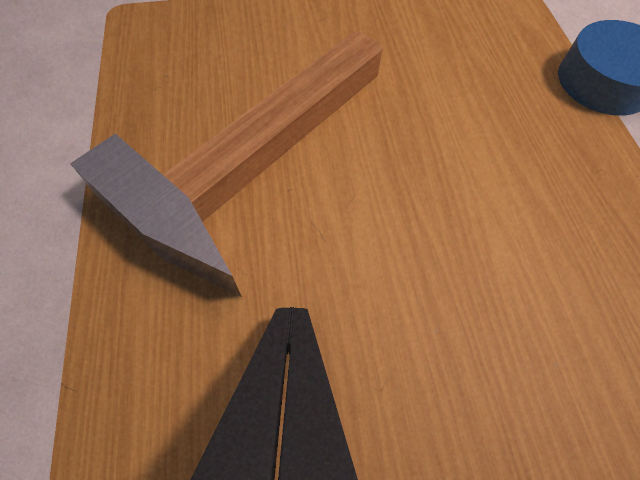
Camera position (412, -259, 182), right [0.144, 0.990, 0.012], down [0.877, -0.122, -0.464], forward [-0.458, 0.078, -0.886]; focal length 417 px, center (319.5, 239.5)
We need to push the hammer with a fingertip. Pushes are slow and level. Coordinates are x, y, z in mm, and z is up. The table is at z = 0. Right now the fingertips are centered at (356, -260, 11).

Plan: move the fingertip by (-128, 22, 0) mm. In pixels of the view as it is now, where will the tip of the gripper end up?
(304, 92)

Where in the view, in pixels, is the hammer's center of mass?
(166, 199)

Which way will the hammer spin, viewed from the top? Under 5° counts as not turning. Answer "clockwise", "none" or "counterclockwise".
counterclockwise

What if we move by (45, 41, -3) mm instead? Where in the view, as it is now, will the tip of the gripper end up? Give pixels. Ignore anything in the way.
(411, 409)
